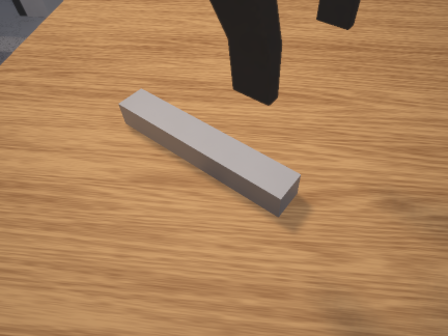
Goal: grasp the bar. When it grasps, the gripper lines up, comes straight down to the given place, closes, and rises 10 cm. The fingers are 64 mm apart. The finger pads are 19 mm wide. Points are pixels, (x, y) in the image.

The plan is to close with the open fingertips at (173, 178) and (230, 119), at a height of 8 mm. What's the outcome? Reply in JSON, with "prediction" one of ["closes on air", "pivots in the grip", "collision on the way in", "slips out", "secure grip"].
{"prediction": "secure grip"}
